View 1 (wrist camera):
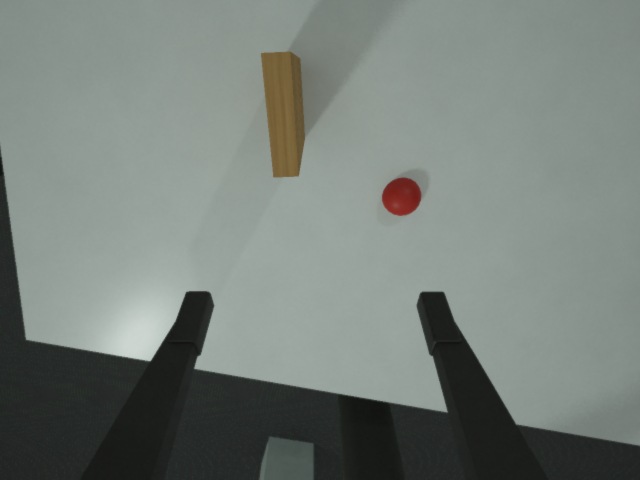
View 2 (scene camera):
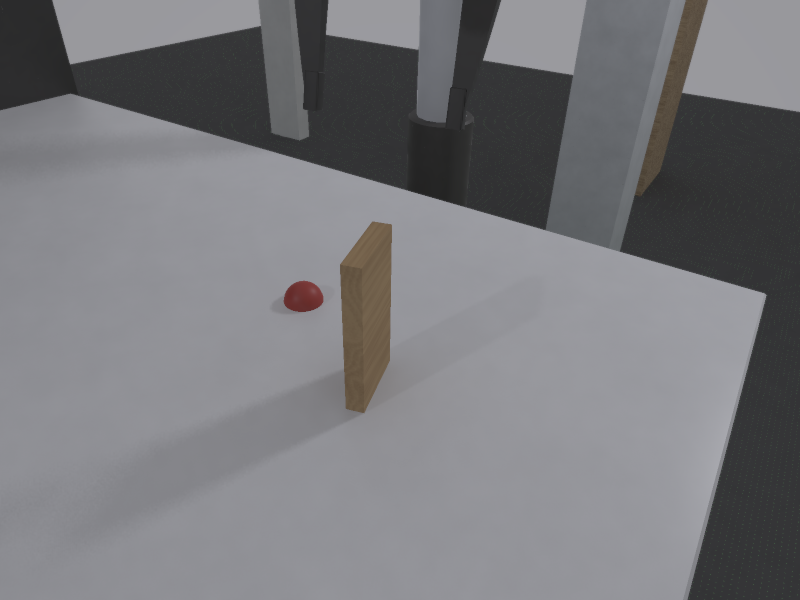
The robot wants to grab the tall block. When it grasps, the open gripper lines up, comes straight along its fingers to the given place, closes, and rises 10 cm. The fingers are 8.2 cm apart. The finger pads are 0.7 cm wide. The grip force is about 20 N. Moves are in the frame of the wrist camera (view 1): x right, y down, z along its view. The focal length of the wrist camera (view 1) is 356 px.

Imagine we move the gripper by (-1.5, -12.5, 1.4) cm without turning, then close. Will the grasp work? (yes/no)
no

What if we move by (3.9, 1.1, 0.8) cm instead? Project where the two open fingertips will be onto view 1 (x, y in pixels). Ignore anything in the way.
(310, 321) and (504, 321)

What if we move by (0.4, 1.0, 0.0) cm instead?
(223, 324) and (428, 324)

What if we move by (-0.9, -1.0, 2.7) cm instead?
(210, 268) and (382, 268)

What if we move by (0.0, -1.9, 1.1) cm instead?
(220, 250) and (410, 250)
